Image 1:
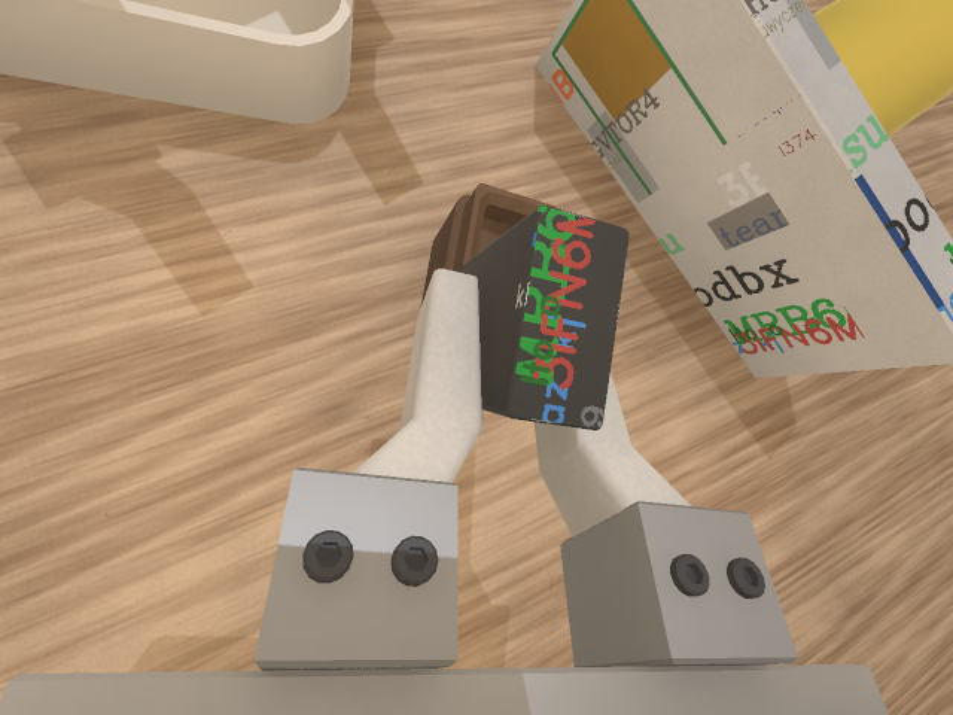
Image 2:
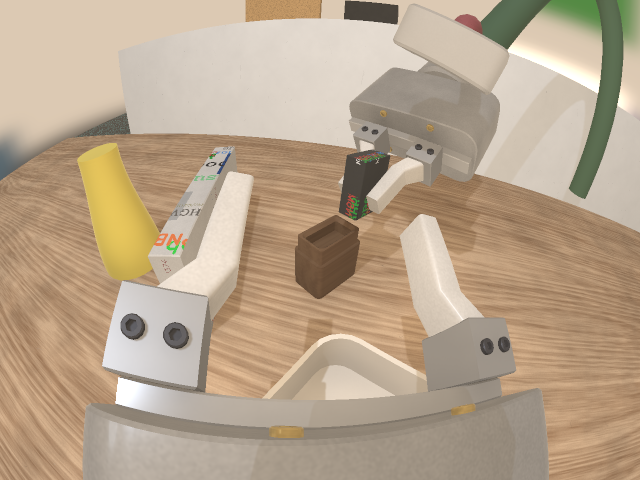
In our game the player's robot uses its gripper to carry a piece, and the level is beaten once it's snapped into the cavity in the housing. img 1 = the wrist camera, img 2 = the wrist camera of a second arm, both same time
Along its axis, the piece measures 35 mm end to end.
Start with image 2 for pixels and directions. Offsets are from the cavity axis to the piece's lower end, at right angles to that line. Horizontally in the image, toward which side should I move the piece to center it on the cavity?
The left.
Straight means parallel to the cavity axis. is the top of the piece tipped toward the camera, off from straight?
no
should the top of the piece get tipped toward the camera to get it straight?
yes
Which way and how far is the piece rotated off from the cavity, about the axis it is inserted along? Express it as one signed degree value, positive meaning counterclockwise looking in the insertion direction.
+2°
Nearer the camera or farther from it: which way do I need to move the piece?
Nearer the camera.
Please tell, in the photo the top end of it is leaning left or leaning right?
right
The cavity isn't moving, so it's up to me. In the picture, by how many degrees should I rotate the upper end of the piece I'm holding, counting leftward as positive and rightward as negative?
2°
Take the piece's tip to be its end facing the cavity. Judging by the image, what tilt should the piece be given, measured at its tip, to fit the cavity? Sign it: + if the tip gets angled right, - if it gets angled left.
2°
